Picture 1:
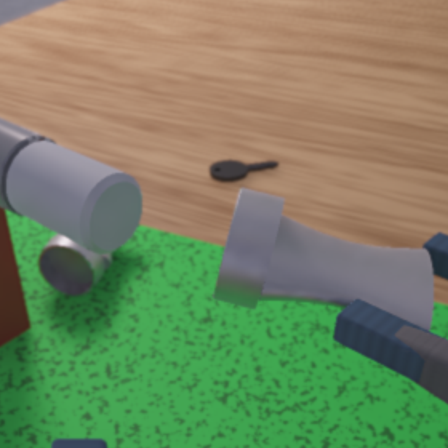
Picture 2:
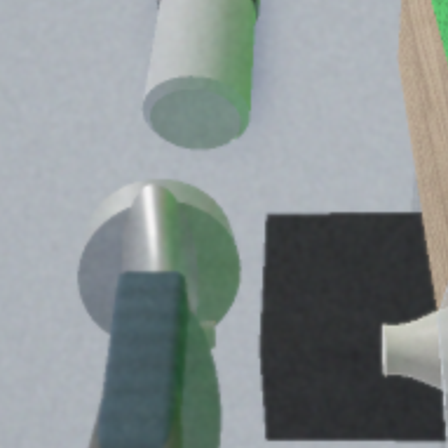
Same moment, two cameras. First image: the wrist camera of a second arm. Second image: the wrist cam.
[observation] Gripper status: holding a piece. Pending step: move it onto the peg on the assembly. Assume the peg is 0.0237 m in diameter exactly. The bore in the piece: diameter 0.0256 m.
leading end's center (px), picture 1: (226, 243)
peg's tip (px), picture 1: (117, 216)
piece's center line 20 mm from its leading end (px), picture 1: (305, 263)
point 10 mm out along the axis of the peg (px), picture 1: (142, 228)
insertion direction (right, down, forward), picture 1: [-0.73, -0.39, 0.56]
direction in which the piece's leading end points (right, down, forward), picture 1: [-0.97, -0.25, 0.07]
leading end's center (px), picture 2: (158, 249)
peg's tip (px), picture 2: (195, 120)
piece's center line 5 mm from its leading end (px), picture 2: (159, 261)
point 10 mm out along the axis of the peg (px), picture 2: (191, 156)
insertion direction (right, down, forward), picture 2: [0.03, -0.74, 0.67]
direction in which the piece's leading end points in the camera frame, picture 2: [-0.16, -0.28, 0.95]
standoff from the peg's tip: 35.8 mm
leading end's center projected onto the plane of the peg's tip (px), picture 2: (177, 107)
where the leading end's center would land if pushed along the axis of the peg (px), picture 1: (127, 199)
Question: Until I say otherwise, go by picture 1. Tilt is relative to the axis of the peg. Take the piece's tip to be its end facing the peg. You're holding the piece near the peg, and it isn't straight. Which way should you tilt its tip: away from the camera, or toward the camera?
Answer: away
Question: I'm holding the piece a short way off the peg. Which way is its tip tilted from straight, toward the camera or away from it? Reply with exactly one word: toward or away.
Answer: toward
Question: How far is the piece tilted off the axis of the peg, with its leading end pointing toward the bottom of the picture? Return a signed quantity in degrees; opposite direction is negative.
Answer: +10
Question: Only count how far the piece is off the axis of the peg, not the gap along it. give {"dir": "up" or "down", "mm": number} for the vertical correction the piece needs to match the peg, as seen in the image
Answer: {"dir": "down", "mm": 5.4}
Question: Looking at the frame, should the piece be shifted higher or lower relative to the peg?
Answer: Lower
